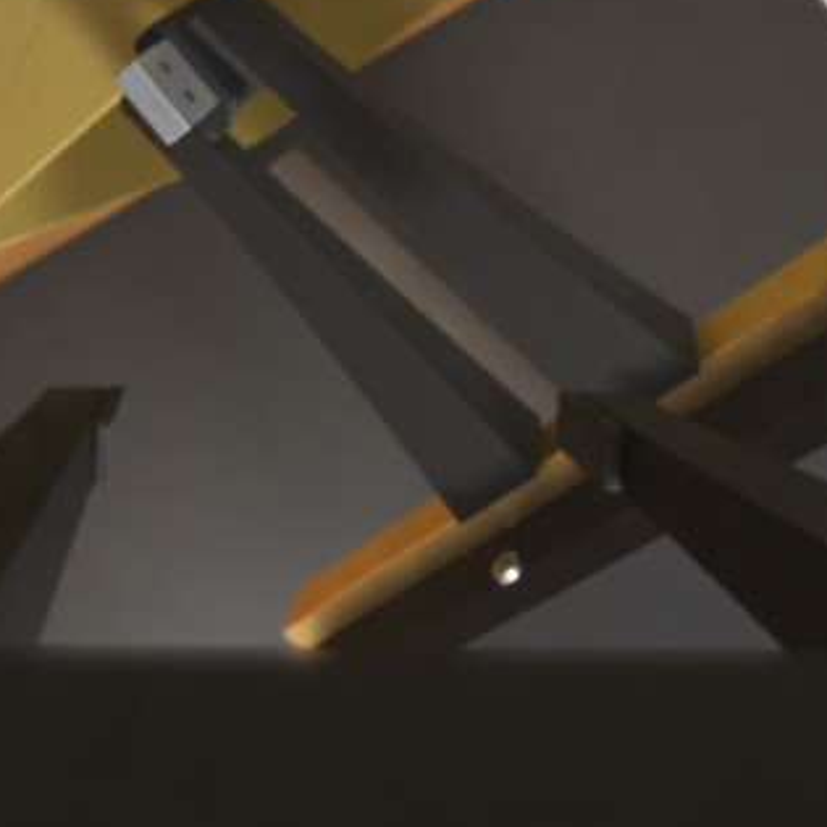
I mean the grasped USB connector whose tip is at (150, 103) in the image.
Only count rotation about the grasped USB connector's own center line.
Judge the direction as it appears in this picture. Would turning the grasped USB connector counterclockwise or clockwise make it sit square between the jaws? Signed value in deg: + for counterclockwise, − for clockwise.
+7
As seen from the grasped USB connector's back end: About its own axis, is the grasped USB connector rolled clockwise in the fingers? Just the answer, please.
no
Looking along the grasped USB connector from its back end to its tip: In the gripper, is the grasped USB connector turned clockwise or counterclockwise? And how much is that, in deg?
7° counterclockwise
